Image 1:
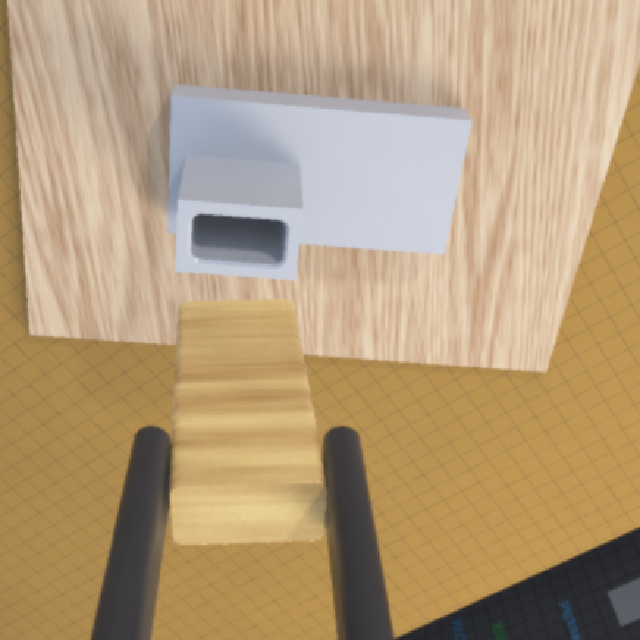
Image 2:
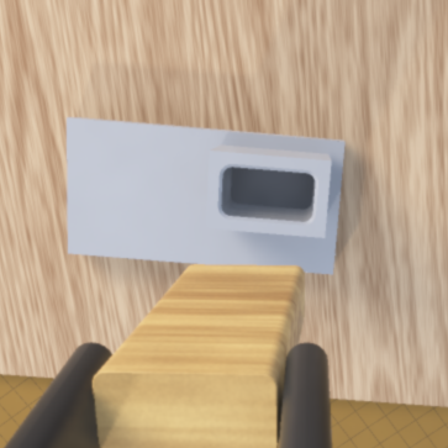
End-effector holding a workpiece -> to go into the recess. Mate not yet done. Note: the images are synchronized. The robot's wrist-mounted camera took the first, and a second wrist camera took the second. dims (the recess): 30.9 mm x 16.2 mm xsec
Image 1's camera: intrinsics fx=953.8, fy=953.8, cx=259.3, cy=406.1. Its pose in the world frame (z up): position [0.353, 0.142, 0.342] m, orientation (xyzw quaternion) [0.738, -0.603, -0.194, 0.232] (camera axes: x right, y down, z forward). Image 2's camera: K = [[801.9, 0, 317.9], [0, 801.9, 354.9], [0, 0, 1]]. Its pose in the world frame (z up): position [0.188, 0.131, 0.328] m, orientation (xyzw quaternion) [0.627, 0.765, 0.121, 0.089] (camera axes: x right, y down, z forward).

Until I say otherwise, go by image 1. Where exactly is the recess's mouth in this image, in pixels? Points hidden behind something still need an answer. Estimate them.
(238, 241)

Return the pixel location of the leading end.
(236, 325)

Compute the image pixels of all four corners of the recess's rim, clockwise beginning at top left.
(191, 214), (287, 221), (282, 266), (189, 259)

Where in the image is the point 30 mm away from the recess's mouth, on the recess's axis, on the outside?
(235, 284)

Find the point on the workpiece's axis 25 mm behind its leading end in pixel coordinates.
(240, 377)

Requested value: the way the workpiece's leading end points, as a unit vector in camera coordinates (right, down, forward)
[-0.05, -0.54, 0.84]

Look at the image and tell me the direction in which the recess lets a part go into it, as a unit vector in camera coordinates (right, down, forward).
[0.01, -0.58, 0.82]

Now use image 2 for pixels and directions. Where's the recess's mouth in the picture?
(268, 195)

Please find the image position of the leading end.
(245, 293)

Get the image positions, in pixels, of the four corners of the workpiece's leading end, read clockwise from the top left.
(185, 264), (305, 265), (305, 321), (188, 320)

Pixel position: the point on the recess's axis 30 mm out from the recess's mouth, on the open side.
(263, 205)

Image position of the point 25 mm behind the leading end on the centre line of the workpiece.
(230, 323)

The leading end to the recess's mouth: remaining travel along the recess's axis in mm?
80.3 mm

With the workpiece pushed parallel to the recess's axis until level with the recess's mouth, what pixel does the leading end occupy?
(262, 240)

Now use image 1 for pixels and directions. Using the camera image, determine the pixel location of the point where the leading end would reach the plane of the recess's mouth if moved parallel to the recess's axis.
(243, 197)

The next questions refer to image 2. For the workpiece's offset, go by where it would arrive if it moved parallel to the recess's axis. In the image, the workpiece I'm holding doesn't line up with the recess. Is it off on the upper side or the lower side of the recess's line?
lower

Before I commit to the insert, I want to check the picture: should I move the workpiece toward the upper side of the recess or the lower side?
Move it toward the upper side in the picture.

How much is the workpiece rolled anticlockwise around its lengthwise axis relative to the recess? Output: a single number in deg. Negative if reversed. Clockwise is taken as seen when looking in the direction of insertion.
5

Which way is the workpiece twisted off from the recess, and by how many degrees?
Counterclockwise, 5°

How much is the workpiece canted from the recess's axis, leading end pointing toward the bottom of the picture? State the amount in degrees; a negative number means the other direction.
-2

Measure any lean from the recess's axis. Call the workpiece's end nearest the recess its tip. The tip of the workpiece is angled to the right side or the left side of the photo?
It is angled to the right side.
